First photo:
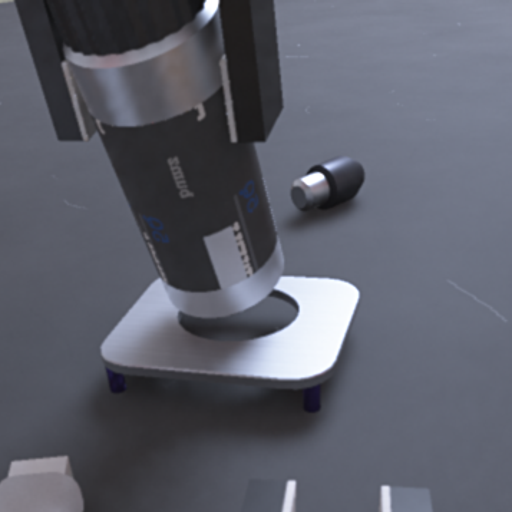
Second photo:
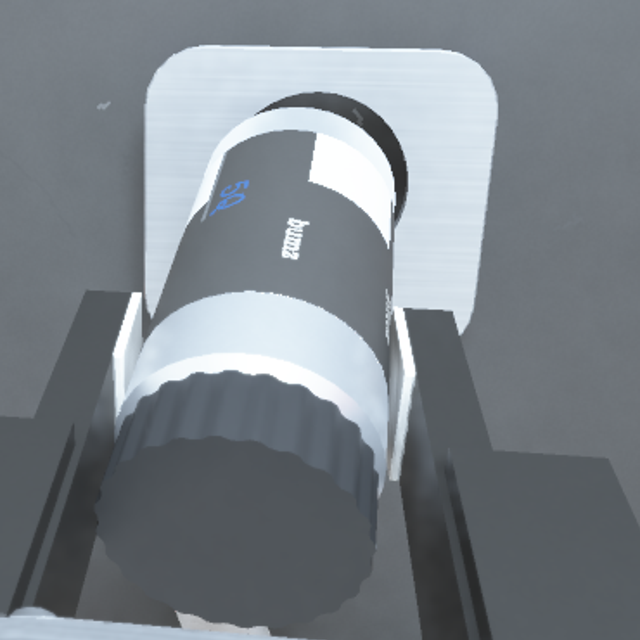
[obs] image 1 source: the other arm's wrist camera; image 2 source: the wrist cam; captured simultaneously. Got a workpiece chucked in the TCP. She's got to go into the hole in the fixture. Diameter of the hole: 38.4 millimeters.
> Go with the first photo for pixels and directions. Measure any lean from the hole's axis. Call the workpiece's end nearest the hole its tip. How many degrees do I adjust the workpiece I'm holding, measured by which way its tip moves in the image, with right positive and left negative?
-11°

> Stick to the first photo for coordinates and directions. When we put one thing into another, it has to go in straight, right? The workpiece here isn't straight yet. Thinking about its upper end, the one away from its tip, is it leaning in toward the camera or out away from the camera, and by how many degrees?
In toward the camera, 15 degrees.

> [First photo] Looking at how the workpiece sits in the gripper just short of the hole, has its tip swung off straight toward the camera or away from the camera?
Its tip has swung 15° away from the camera.

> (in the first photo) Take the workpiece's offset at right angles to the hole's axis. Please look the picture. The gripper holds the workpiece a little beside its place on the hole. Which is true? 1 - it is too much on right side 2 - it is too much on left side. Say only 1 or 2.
2

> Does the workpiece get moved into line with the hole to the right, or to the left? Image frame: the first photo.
right

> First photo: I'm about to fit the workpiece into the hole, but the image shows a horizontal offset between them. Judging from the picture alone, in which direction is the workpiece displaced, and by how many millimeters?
Left, 2.9 mm.

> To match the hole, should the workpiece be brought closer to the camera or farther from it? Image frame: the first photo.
Closer

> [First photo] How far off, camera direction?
2.1 mm too far from the camera.

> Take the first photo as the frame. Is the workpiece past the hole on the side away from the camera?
Yes
